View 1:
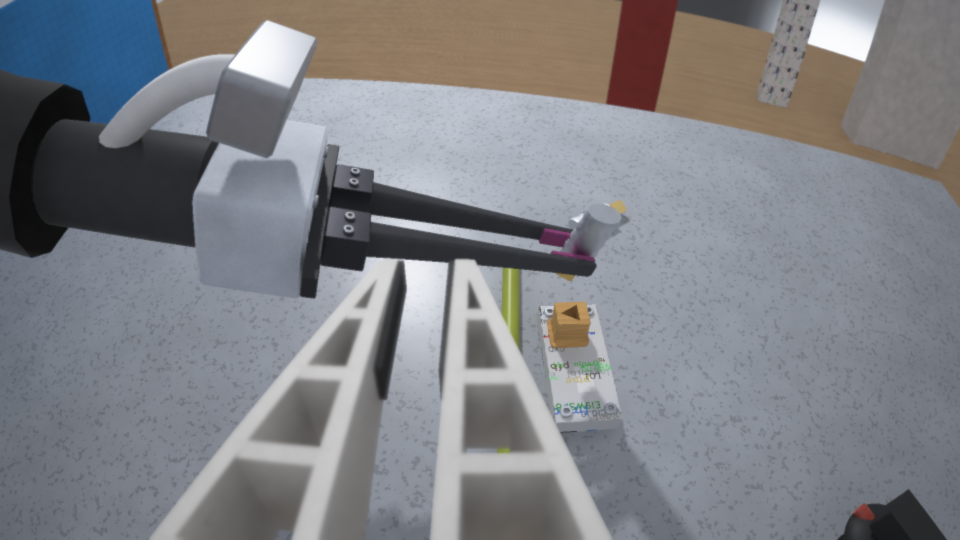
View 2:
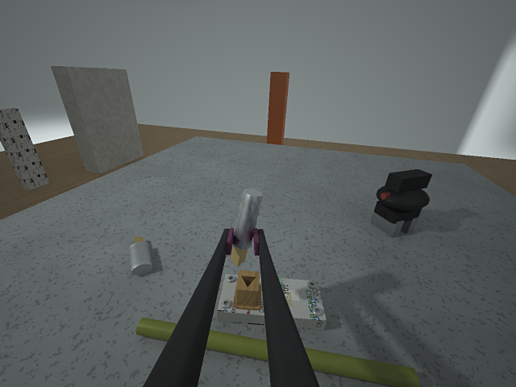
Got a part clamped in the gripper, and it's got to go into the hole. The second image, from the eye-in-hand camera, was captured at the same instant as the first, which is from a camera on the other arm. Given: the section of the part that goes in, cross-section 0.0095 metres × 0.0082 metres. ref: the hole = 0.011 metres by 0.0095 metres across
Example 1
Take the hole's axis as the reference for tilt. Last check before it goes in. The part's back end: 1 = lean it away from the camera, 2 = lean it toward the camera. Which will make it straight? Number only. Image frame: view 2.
2
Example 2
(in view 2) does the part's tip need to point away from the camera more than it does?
yes
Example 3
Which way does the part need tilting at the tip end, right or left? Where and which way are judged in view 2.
Right
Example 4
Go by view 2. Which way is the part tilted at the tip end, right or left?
Left
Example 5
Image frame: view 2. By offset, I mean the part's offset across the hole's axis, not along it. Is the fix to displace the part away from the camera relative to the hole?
Yes
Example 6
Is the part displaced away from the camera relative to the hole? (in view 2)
No
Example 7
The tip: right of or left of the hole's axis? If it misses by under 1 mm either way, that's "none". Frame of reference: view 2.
Left
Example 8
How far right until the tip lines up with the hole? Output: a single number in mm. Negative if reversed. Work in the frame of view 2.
7.4
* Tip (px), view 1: (563, 274)
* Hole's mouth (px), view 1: (572, 312)
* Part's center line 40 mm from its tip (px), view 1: (597, 224)
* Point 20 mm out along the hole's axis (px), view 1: (578, 286)
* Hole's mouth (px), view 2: (248, 279)
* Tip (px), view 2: (237, 263)
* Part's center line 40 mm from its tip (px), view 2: (250, 204)
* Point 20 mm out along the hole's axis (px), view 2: (248, 258)
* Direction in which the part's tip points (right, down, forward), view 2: [-0.21, 0.94, 0.25]
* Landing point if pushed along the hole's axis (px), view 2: (237, 287)
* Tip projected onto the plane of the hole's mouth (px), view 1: (557, 303)
